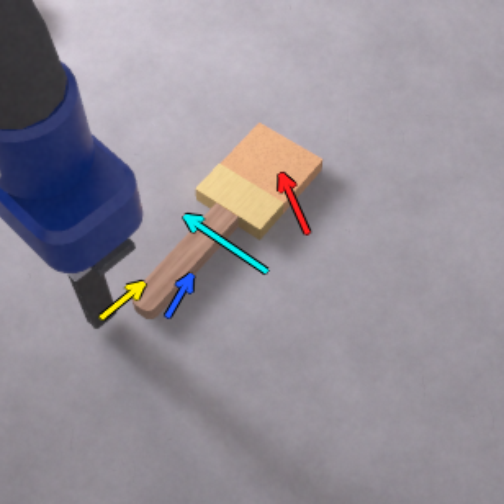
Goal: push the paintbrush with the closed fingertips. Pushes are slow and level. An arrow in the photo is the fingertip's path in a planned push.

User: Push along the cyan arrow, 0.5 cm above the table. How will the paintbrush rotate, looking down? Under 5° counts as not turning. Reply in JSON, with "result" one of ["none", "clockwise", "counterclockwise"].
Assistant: {"result": "clockwise"}
